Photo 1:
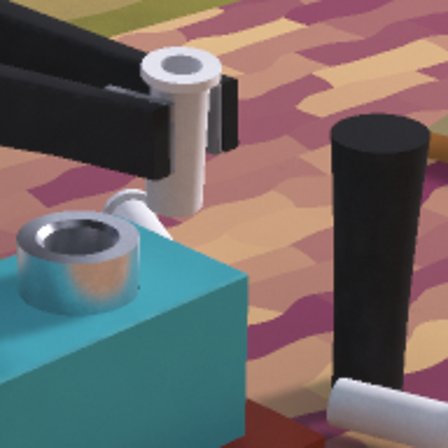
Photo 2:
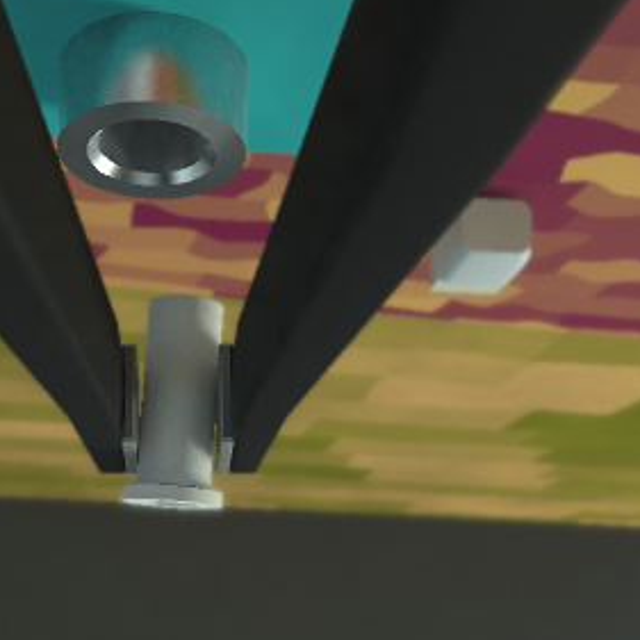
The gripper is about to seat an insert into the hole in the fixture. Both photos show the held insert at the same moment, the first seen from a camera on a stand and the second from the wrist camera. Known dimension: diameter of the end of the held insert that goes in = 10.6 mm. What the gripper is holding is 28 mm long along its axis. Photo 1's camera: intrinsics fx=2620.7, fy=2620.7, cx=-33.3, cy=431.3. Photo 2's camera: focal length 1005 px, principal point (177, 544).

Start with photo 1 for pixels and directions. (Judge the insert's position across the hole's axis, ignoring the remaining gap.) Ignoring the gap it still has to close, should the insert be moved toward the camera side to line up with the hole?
No
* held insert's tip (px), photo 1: (173, 202)
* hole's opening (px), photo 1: (77, 236)
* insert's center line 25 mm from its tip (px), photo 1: (180, 82)
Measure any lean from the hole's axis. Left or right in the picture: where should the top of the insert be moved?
Left
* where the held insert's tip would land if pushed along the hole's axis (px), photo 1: (173, 259)
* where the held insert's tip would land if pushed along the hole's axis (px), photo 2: (188, 227)
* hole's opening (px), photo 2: (151, 154)
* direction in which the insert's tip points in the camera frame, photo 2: [0.07, -1.00, 0.04]
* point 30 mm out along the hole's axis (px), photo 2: (142, 389)
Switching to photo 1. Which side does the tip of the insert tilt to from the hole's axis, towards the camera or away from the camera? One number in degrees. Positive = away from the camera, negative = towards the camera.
5
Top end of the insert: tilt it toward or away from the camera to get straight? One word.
away
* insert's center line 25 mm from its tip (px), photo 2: (173, 480)
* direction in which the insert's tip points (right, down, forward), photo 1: [0.00, 0.82, 0.58]
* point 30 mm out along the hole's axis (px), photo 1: (76, 90)
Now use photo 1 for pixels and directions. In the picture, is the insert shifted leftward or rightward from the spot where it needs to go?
It's shifted rightward.
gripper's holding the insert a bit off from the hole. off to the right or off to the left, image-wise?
to the right
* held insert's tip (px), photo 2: (186, 305)
